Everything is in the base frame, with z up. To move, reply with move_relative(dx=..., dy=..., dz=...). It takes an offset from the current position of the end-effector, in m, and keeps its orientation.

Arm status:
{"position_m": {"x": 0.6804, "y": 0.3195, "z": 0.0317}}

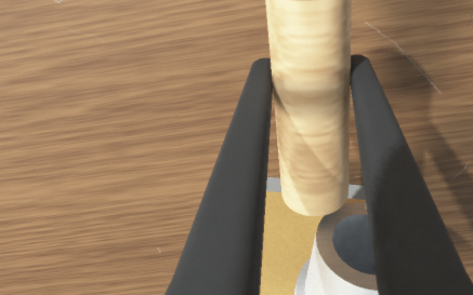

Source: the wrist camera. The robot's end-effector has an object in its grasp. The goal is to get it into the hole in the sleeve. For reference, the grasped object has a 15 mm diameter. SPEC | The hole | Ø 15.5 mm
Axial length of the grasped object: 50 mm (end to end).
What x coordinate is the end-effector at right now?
0.6804
